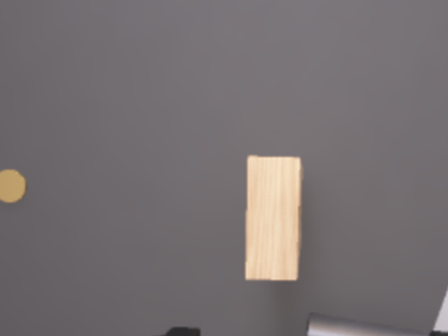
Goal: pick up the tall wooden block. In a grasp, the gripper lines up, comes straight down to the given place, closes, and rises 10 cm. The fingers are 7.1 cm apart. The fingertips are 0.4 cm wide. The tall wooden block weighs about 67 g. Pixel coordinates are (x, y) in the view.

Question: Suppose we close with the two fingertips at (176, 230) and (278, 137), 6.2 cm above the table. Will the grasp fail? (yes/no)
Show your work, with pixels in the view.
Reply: Way in: clear.
The fingers overlap it by 3.3 cm from their tips.
They only catch its edge, so the first finger pushes it aside.
Answer: yes
